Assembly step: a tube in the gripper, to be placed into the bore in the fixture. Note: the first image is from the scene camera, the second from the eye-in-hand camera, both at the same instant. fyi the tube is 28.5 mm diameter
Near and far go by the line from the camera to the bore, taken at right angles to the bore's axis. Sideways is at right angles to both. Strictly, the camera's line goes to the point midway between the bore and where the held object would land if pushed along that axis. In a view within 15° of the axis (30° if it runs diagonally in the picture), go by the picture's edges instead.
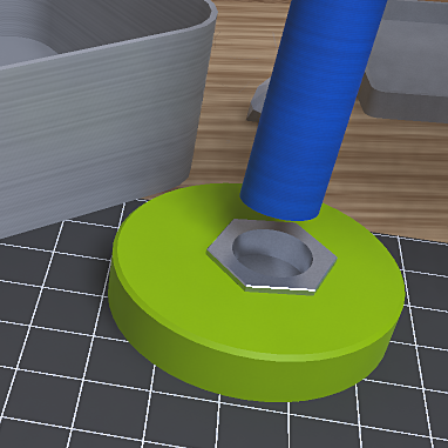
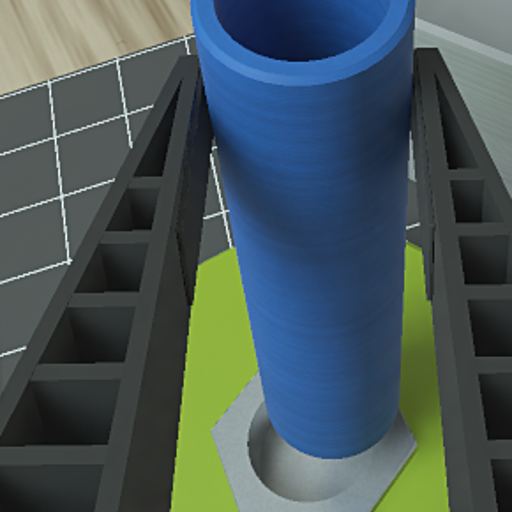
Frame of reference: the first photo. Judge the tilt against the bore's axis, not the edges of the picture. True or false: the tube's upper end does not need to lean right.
true

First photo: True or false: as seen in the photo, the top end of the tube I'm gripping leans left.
False

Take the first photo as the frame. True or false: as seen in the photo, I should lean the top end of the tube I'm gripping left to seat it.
True

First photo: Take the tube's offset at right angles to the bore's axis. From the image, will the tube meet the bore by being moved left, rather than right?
No

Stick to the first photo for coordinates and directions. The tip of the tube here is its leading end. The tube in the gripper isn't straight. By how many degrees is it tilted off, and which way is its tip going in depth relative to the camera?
9°, tip toward the camera

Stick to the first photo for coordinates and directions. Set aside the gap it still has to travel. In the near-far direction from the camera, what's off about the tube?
It's too far from the camera.
